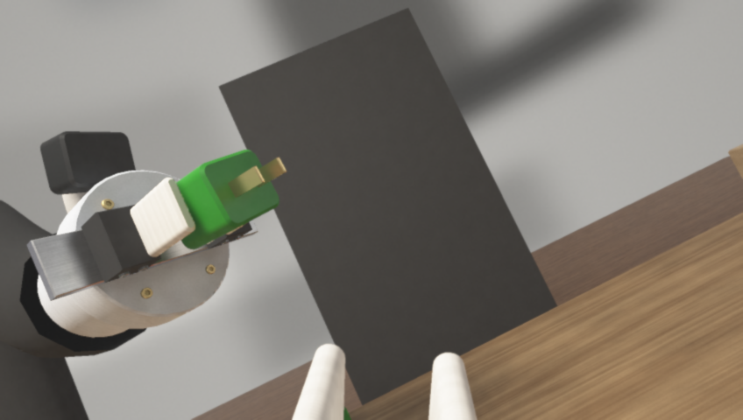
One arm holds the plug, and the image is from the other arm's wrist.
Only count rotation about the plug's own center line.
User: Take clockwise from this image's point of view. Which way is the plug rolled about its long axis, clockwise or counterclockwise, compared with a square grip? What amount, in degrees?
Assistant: Counterclockwise, 9 deg

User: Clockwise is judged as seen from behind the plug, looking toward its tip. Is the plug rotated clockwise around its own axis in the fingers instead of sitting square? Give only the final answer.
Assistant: Yes

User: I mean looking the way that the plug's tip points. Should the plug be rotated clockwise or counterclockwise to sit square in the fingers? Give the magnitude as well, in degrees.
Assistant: Counterclockwise, 9 deg
